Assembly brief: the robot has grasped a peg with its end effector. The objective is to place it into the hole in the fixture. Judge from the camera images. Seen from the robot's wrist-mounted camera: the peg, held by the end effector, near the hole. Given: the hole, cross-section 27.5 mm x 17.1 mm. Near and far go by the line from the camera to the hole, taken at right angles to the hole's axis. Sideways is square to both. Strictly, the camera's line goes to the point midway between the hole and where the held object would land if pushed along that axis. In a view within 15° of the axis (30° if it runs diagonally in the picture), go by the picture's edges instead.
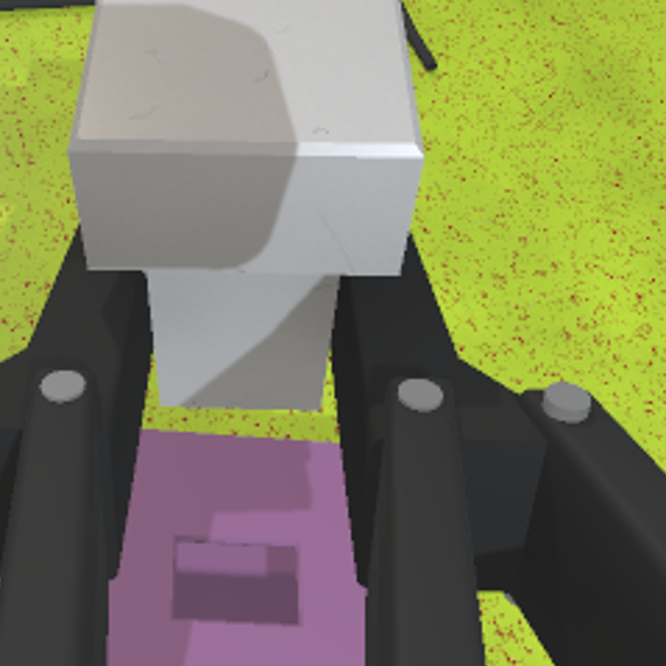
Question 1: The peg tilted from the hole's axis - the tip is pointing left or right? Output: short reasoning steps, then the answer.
Tip at (241, 367)
50 mm back along its center line: (244, 163)
If it were straight, that would be at (303, 179)
The difference has a component of 60.7 px left
At about 7.47 px/mm, that's 60.7 / 7.47 = 8.1 mm
Its rear end leans asin(8.1 / 50) = 9° that way, so its tip points right
Answer: Right
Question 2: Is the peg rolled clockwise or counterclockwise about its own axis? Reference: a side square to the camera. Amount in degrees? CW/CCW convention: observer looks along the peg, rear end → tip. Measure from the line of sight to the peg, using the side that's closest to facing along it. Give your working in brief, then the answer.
Across its tip, its midline runs from (163, 365) to (318, 368)
Square to the camera, that would run from (163, 365) to (318, 368)
So it's rolled about 0°
Answer: 0°
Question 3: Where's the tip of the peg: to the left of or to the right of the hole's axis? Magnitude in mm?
Left, 15.1 mm
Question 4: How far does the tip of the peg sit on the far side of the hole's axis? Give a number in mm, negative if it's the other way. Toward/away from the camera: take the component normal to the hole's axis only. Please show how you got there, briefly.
Tip at (241, 367), hole at (237, 580)
Gap along the axis ≈ 70.4 mm
Pushed straight in, it lands at (189, 519)
Its miss has a component of 35.1 px to the far side
Scale that way ≈ 4.32 px/mm
Offset = 35.1 / 4.32 = 8.1 mm
Answer: 8.1
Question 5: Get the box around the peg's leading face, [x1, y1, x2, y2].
[160, 326, 320, 410]
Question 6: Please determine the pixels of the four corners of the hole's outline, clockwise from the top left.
(177, 538), (296, 545), (300, 623), (175, 617)
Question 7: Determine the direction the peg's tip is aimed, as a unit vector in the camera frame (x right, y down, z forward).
[0.01, 0.66, 0.75]
